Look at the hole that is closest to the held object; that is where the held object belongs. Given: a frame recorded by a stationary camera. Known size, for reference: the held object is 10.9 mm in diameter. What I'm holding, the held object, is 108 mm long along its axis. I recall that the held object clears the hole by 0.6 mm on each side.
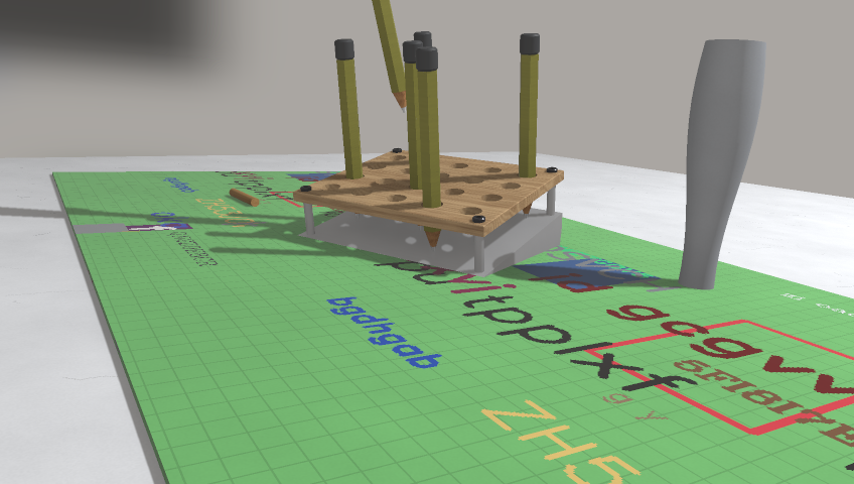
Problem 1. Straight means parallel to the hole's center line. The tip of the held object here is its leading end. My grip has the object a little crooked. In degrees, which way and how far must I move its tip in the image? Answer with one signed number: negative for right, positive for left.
9°
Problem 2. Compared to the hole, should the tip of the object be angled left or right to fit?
Left.
